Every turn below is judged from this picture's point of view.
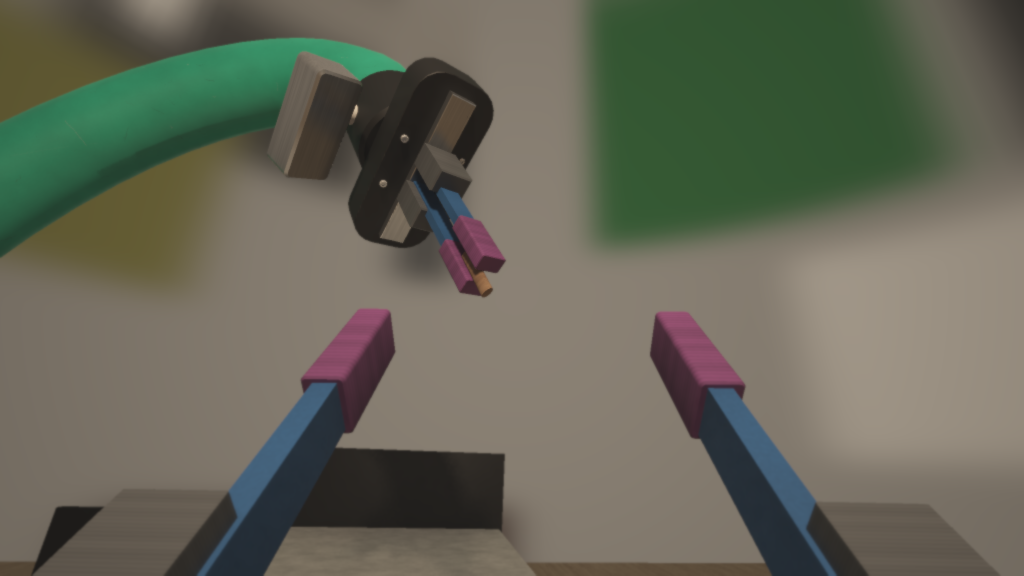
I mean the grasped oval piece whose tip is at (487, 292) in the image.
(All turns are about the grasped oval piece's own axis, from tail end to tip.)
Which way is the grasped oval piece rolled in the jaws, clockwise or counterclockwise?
Clockwise
